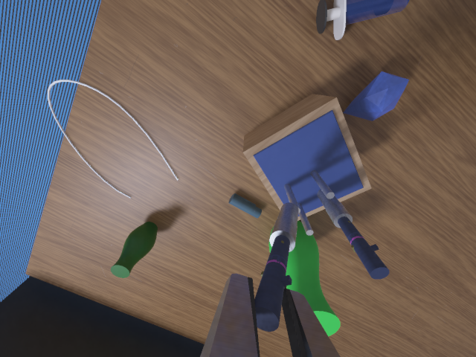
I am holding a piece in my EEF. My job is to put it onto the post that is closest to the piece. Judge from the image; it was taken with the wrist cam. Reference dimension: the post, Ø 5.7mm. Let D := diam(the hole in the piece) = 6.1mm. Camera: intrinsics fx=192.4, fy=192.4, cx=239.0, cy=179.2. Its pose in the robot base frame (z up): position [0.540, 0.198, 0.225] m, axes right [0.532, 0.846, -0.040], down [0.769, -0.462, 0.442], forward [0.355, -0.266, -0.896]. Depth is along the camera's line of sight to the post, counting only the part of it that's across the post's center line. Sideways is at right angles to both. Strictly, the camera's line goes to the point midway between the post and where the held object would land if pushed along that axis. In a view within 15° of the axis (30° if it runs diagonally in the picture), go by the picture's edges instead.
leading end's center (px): [289, 210]
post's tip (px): [296, 210]
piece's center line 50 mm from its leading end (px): [279, 252]
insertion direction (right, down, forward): [0.04, -0.44, 0.90]
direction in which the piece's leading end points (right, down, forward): [0.33, -0.27, 0.91]
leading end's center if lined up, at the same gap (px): [297, 213]
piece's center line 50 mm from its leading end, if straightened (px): [309, 270]
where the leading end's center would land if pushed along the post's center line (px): [288, 207]

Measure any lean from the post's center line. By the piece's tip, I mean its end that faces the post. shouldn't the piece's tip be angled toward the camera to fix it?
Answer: yes

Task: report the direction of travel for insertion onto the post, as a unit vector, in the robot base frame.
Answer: [0.00, 0.00, -1.00]

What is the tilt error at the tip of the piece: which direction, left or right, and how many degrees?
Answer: Right, 12°

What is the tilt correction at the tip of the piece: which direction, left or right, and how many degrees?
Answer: Left, 12°

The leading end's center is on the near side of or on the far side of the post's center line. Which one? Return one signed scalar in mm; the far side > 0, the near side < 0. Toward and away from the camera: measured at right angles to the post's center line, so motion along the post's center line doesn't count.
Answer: -5.1

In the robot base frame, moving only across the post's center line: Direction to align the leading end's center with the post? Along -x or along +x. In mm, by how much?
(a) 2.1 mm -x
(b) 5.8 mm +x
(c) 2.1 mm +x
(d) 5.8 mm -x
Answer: b

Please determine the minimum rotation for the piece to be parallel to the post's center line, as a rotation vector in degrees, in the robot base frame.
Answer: [-10, 17, 0]

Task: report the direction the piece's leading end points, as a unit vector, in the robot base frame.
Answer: [0.29, 0.16, -0.94]
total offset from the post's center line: 6.9 mm
